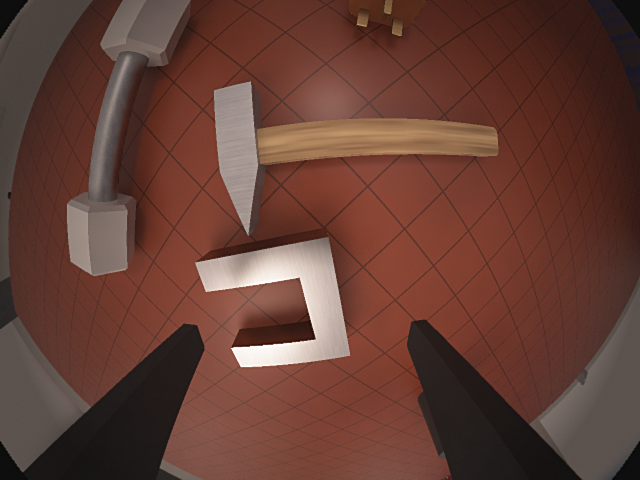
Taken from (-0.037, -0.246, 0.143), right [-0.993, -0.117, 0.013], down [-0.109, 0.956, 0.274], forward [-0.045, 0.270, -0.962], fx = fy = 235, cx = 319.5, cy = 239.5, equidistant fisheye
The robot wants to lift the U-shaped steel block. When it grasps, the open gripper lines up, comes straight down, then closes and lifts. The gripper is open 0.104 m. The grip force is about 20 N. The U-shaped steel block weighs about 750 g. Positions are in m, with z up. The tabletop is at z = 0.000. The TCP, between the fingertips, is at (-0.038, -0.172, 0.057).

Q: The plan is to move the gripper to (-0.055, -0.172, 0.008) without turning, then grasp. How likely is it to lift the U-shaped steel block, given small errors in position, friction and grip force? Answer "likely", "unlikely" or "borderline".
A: likely

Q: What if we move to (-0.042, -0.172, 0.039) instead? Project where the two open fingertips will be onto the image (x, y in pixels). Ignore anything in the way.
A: (219, 318) and (405, 313)

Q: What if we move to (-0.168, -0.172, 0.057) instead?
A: (443, 353) and (549, 319)
